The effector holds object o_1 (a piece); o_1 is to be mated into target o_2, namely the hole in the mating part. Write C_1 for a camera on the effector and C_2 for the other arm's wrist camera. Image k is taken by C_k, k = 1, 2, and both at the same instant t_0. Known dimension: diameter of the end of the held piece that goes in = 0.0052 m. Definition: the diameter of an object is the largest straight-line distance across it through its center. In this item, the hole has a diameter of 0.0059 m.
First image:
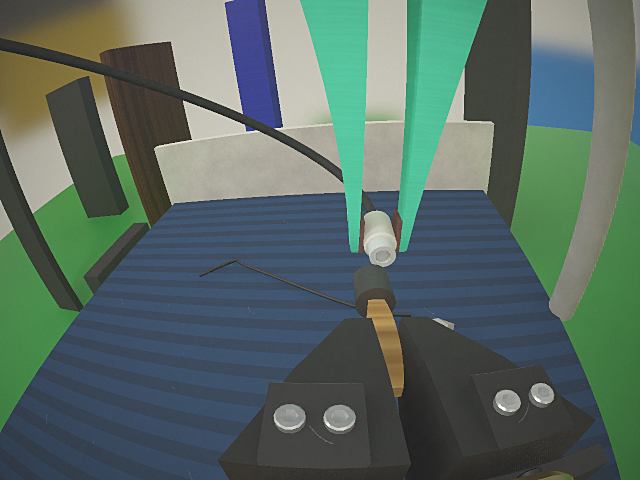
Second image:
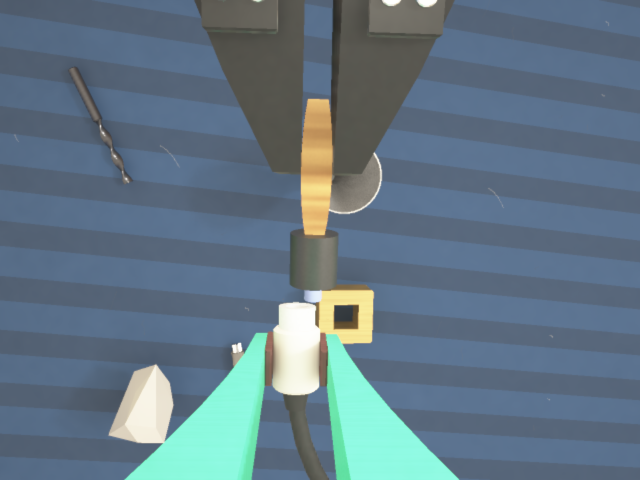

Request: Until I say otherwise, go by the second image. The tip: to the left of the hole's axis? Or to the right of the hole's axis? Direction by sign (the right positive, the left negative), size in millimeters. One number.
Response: 4.5
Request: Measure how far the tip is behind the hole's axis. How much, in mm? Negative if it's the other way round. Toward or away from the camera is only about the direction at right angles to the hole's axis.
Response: 7.7
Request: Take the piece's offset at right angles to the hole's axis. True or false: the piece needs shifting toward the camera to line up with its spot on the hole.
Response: True
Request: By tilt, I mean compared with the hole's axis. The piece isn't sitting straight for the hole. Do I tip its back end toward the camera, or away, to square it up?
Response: Away
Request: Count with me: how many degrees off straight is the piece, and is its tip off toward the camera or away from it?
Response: 9.4 degrees, away from the camera.
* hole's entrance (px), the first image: (382, 256)
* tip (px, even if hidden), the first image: (369, 272)
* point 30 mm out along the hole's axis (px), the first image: (394, 316)
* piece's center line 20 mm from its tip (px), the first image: (375, 303)
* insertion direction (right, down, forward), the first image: [0.01, -0.60, 0.80]
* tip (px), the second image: (312, 299)
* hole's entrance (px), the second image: (297, 306)
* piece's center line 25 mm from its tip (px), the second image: (314, 218)
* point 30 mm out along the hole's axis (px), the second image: (299, 201)
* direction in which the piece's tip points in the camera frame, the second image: [-0.03, 0.97, 0.23]
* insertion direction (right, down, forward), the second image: [-0.02, 1.00, 0.07]
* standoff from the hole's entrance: 0.6 mm
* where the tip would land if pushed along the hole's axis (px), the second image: (312, 301)
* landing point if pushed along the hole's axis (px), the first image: (369, 271)
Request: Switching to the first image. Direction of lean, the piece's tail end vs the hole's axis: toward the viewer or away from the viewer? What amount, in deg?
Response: toward, 9.2°
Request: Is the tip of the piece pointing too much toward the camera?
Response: No
